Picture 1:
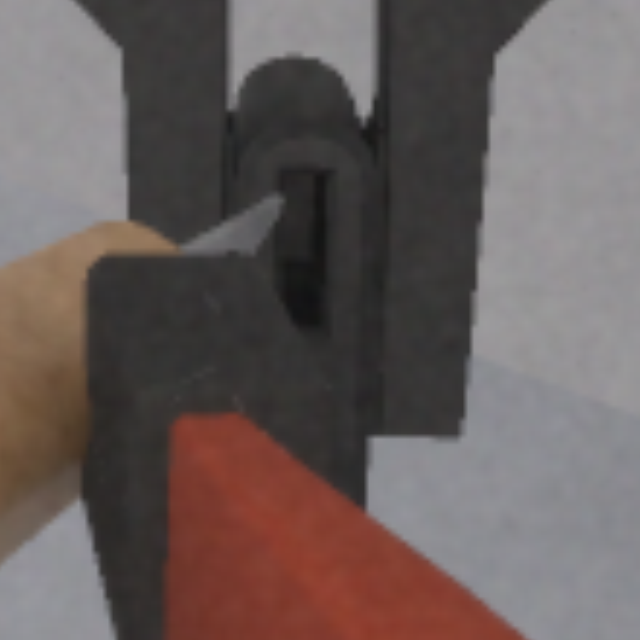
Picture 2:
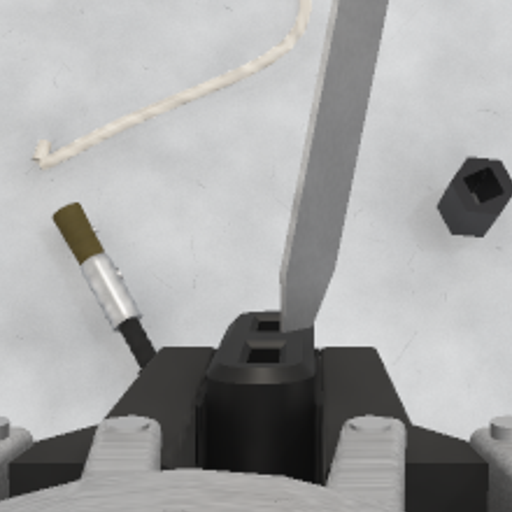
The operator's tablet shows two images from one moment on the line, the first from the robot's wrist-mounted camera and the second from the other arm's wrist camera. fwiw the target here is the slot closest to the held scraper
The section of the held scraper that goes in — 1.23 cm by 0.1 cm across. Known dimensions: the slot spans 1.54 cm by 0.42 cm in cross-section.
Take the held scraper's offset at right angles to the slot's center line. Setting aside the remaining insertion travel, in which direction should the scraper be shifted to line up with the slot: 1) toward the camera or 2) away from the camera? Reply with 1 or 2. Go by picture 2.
2

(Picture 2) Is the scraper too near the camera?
Yes

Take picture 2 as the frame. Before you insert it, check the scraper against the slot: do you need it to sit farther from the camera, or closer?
Farther

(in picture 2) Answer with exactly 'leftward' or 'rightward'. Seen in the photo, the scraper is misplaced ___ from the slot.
rightward

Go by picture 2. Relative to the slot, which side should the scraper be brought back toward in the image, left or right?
Left

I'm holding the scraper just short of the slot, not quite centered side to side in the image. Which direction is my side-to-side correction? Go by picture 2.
Leftward.

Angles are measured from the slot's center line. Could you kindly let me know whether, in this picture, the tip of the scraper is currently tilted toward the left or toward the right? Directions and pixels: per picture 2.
The tip is tilted toward the left.

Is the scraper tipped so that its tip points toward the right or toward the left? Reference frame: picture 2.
Its tip points toward the left.

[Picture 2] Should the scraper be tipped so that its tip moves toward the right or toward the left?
Its tip should move toward the right.

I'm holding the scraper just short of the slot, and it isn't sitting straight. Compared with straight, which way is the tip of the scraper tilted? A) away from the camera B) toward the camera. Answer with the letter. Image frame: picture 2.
A

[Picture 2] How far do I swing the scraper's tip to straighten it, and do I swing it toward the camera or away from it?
5.0°, toward the camera
